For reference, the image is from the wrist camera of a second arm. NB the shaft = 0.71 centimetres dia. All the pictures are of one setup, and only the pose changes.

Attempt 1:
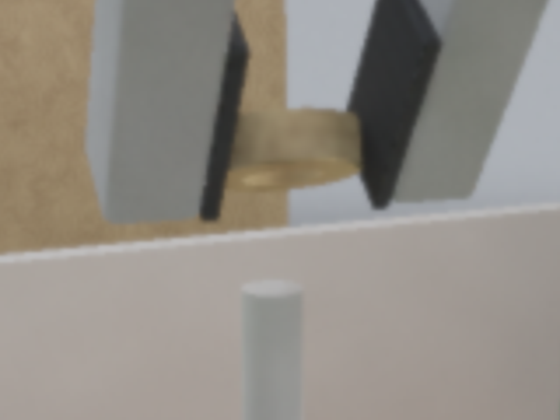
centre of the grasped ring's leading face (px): (283, 177)
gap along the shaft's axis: 13 mm

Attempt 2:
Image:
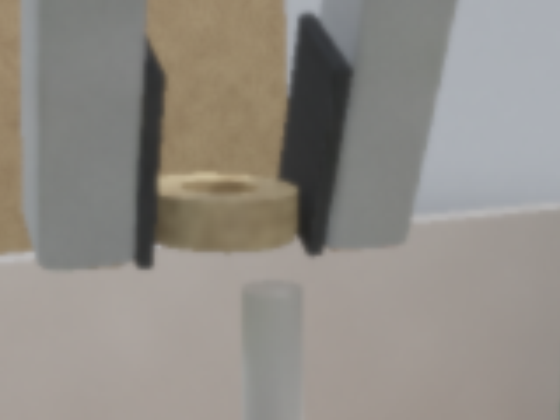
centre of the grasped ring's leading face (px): (218, 236)
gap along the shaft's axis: 7 mm

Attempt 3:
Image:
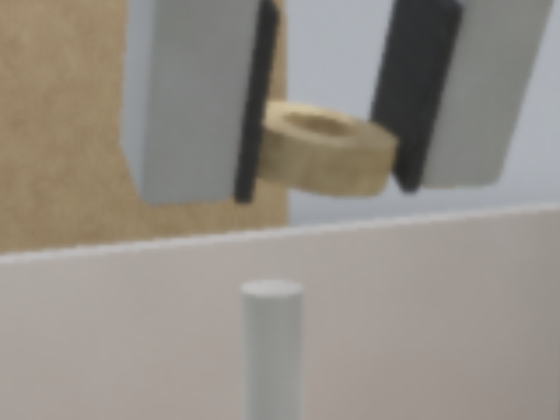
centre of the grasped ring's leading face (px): (310, 172)
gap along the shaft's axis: 13 mm

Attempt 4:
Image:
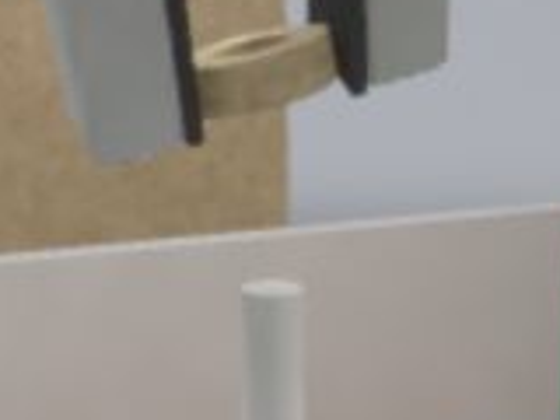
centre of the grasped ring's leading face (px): (261, 95)
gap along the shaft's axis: 21 mm

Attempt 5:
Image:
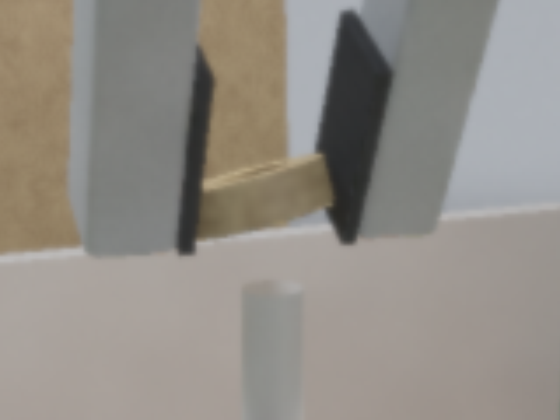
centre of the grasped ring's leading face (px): (261, 220)
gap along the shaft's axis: 7 mm

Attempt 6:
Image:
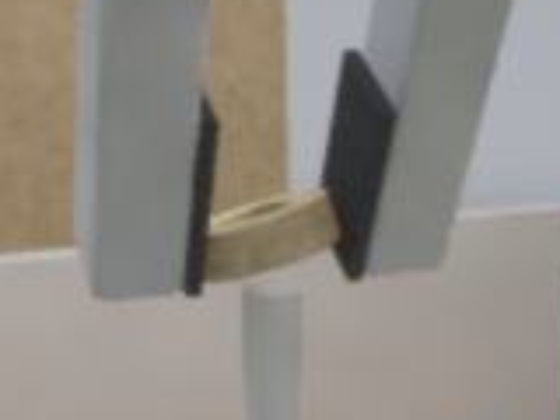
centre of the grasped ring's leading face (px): (268, 258)
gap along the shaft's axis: 3 mm

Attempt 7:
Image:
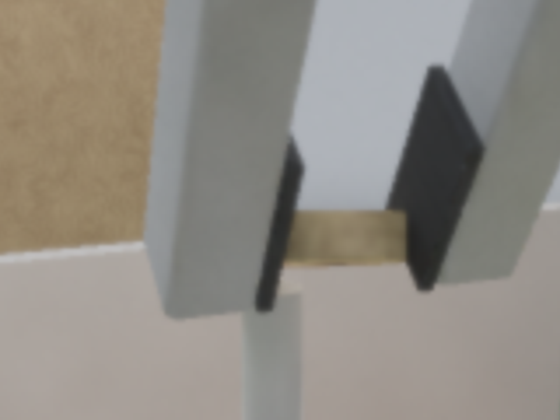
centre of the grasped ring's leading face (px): (329, 264)
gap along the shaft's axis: 3 mm
